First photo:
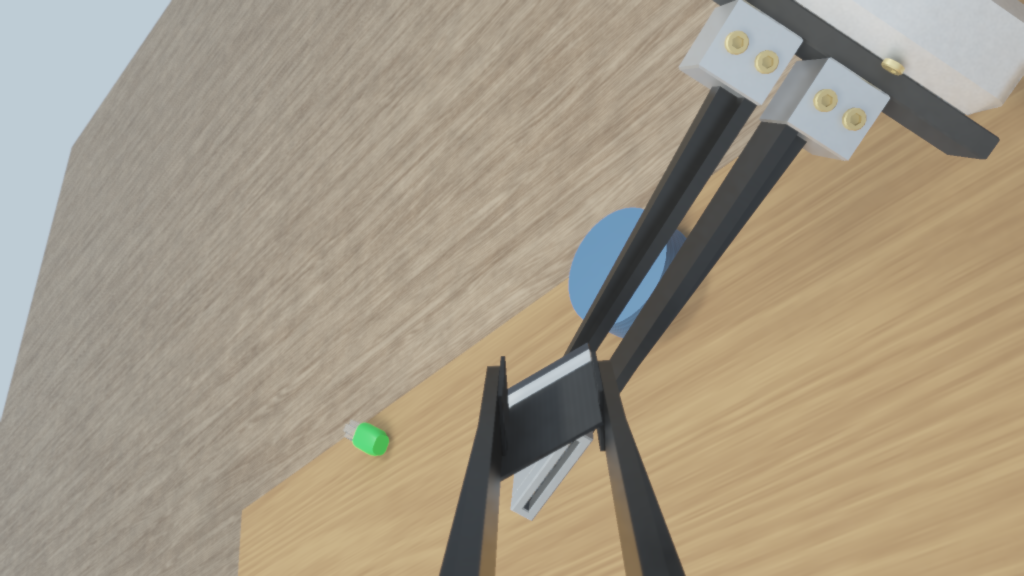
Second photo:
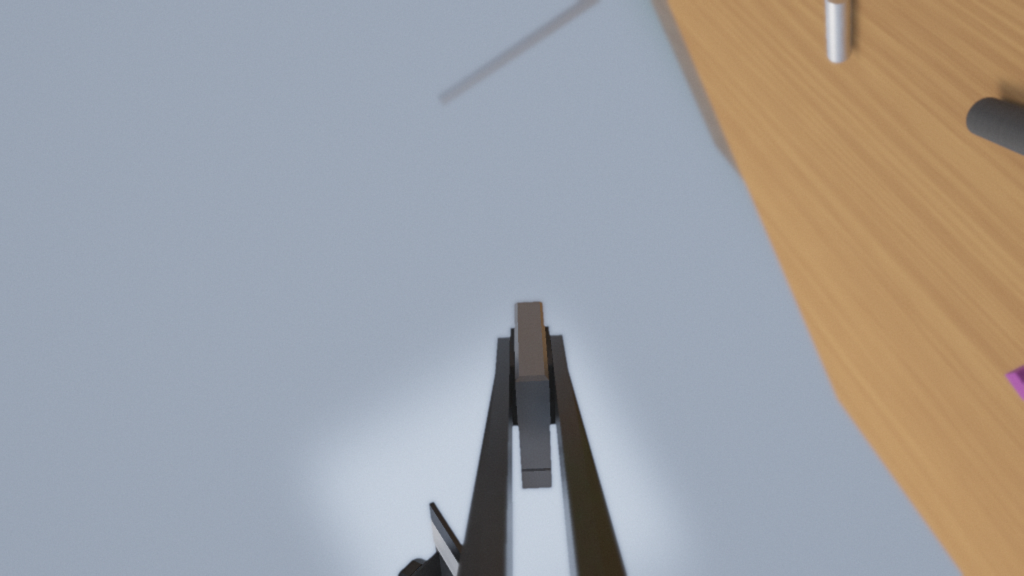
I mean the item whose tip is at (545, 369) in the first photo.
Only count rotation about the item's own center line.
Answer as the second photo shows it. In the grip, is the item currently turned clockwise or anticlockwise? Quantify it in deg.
Clockwise, 29°
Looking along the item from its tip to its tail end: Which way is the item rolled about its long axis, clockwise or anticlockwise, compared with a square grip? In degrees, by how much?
Clockwise, 29°
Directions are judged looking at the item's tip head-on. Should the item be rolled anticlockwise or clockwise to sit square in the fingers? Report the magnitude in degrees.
Anticlockwise, 29°
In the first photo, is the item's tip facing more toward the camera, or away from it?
Away
